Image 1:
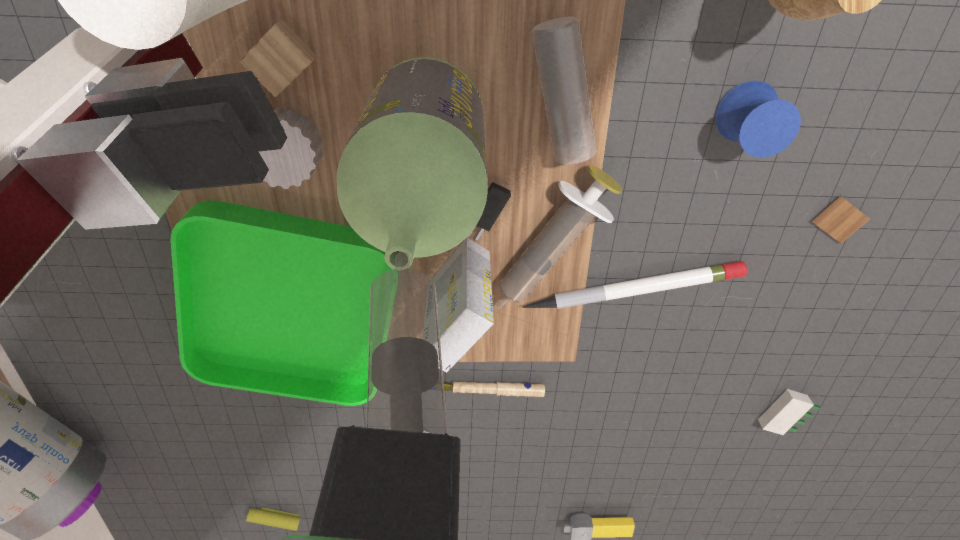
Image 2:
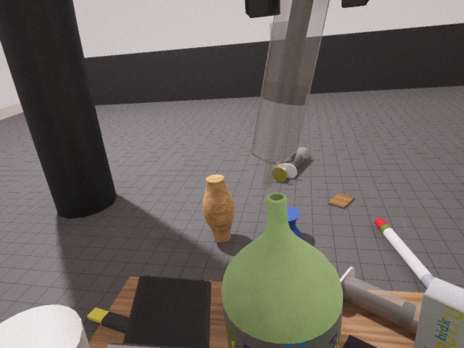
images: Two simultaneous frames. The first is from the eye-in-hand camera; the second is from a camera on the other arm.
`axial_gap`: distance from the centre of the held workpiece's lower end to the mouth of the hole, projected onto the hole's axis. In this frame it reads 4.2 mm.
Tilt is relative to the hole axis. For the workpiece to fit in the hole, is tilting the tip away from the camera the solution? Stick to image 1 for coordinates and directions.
Yes
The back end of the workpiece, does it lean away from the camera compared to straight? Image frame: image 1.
Yes
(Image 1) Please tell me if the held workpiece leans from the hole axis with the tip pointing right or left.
Left
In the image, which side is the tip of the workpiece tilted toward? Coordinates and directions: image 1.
Left
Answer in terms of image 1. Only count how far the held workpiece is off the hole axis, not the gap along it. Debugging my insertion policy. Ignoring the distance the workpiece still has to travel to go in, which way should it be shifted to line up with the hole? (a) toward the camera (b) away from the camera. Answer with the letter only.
b
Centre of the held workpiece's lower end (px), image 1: (402, 256)
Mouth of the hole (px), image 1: (398, 259)
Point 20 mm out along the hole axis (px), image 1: (390, 299)
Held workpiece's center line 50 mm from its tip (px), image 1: (406, 413)
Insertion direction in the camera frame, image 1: [-0.02, -0.55, 0.83]
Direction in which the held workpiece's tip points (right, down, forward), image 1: [-0.11, -0.72, 0.69]
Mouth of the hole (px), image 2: (276, 197)
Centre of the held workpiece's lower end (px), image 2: (267, 185)
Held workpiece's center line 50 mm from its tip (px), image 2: (291, 58)
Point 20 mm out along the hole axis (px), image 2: (274, 151)
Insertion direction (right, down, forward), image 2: [0.10, 0.91, 0.40]
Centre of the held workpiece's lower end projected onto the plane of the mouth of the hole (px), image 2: (267, 194)
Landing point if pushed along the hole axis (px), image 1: (403, 248)
